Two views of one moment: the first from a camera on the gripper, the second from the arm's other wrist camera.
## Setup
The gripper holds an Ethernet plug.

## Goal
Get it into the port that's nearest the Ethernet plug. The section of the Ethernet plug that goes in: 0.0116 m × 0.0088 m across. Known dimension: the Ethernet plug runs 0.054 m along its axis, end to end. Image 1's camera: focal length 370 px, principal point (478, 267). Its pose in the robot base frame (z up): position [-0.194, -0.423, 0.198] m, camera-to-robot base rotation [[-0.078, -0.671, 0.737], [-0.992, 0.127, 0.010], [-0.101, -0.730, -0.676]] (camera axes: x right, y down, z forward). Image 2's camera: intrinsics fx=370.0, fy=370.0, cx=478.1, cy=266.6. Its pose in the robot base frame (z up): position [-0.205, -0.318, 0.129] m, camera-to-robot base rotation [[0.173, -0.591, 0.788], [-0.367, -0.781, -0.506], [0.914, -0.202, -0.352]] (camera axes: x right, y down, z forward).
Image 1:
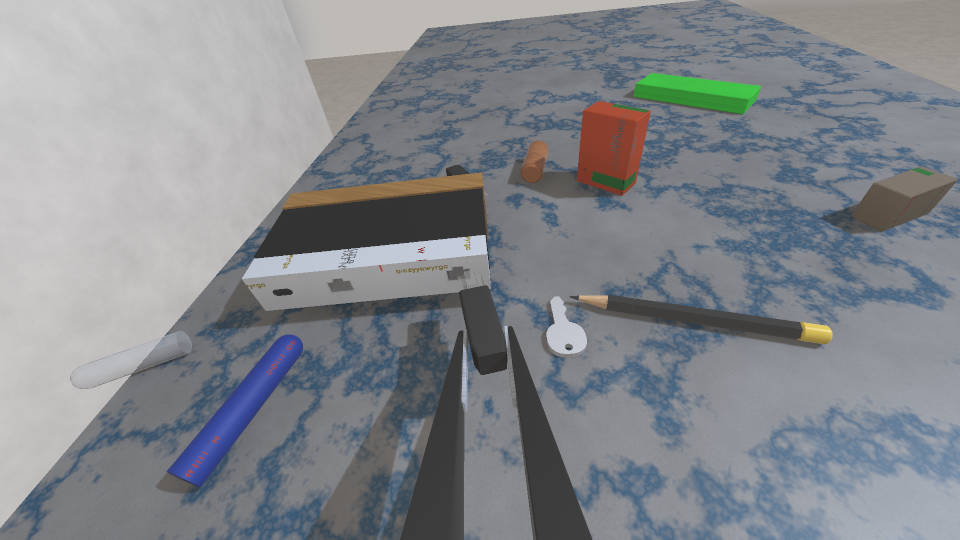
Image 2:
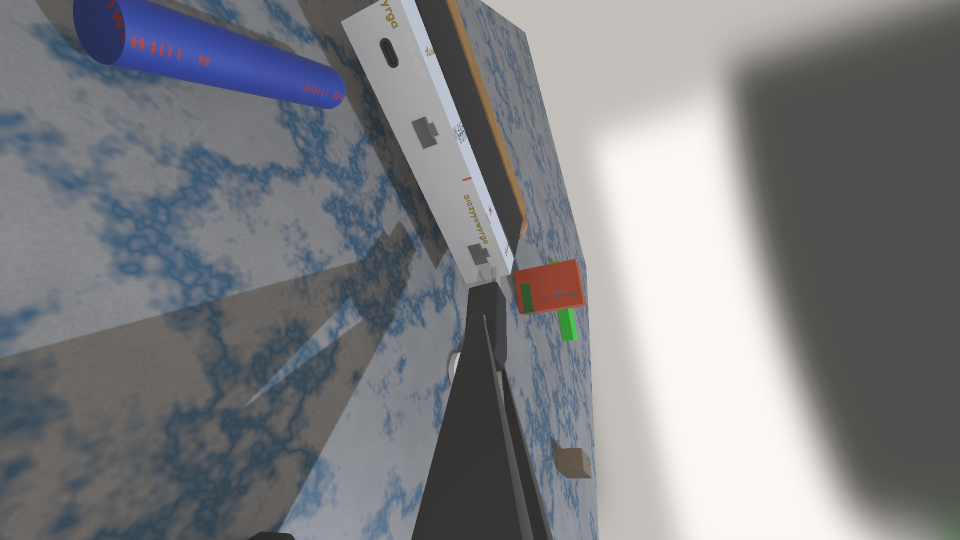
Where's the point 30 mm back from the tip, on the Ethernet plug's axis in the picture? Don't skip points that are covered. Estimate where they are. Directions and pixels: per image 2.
(486, 318)

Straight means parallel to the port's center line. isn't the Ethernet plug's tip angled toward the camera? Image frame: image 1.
no

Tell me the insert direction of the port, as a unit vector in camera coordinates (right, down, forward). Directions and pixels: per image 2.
[0.19, -0.56, 0.81]

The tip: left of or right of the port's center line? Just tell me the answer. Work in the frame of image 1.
right

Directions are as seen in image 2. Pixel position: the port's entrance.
(477, 254)

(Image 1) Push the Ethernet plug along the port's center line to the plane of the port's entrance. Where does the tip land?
(469, 266)

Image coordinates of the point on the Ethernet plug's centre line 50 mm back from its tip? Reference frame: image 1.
(490, 355)

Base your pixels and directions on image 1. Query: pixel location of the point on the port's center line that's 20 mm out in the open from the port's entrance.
(458, 302)

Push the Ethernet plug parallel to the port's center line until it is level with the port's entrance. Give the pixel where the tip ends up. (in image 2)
(491, 262)

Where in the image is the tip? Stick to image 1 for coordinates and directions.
(469, 279)

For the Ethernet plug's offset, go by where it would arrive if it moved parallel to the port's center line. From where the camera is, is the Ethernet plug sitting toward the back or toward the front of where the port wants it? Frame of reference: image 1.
front

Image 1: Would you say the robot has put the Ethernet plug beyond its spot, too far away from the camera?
No

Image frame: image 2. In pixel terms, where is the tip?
(488, 272)

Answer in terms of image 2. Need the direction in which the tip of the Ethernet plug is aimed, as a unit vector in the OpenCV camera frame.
[0.04, -0.65, 0.75]

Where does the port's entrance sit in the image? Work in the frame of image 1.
(458, 274)

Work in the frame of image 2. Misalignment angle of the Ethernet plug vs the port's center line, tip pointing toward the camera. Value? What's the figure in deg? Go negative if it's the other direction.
4.1

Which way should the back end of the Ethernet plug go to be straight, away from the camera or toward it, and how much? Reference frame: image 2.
Toward the camera, 4.1 degrees.
